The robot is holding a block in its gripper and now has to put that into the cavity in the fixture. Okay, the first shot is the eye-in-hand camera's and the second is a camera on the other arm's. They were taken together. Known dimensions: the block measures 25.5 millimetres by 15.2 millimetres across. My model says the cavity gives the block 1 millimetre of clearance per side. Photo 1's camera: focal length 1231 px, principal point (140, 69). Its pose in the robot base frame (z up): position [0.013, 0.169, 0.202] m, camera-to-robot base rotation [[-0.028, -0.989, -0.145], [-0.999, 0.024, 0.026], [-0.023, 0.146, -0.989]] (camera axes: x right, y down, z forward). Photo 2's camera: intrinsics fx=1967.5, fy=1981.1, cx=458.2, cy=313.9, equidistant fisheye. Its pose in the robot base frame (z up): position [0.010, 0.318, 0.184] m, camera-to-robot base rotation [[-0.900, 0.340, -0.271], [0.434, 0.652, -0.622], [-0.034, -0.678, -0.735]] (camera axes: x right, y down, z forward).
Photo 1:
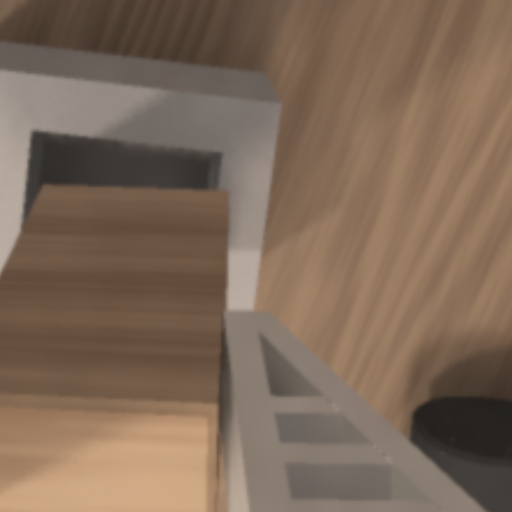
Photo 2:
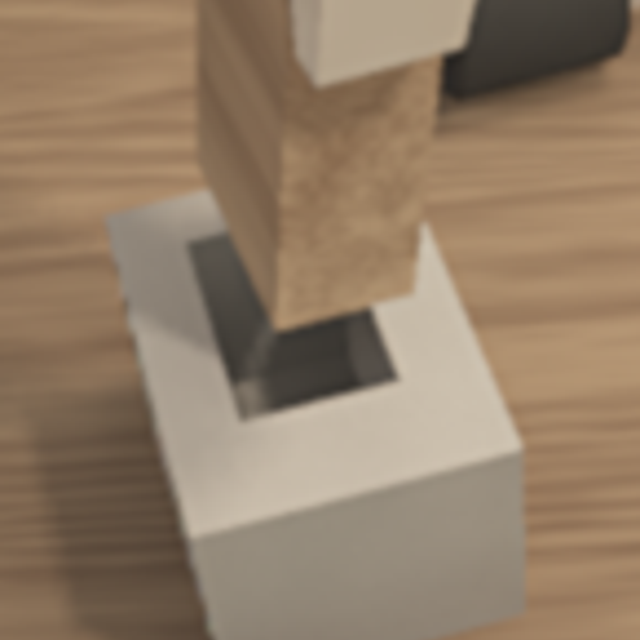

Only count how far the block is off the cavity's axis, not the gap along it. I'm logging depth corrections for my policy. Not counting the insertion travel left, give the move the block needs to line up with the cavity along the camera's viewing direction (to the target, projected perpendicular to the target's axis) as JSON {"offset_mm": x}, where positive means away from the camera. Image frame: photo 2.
{"offset_mm": -3.4}
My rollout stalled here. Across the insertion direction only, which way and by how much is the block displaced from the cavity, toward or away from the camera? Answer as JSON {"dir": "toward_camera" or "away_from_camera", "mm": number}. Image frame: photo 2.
{"dir": "away_from_camera", "mm": 3.4}
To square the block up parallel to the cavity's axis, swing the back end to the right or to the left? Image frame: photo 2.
left
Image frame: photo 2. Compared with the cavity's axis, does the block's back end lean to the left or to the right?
right
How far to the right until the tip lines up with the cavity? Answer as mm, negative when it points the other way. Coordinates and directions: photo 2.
-2.5
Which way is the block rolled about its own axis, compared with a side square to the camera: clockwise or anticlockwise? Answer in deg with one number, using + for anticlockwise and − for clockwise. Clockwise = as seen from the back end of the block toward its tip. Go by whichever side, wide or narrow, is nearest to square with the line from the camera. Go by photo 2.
+22.5
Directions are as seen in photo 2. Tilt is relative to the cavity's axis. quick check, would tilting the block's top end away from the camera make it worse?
no
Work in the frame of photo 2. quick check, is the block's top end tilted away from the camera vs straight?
no
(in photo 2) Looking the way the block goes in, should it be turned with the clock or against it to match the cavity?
With it
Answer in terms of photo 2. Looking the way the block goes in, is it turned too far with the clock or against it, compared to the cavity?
Against it
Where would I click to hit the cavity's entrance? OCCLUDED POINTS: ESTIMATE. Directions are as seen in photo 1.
(120, 199)
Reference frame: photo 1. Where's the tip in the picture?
(136, 237)
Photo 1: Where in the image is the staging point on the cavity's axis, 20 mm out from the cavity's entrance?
(113, 238)
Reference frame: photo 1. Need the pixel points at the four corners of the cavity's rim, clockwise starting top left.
(31, 129), (222, 152), (207, 268), (19, 245)
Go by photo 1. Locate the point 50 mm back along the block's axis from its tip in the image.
(89, 430)
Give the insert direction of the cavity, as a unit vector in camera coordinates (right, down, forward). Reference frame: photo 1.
[0.02, -0.15, 0.99]
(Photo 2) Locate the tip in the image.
(302, 232)
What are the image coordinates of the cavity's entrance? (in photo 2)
(288, 309)
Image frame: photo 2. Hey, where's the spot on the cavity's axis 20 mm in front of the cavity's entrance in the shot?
(269, 173)
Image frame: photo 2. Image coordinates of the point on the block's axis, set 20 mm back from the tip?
(309, 91)
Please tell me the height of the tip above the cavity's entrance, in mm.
7.9 mm
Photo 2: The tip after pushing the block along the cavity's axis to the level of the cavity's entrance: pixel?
(308, 283)
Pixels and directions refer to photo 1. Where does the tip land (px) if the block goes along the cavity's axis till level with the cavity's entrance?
(137, 222)
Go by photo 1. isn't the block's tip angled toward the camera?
yes
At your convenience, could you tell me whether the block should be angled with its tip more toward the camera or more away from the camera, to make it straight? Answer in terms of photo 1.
Away
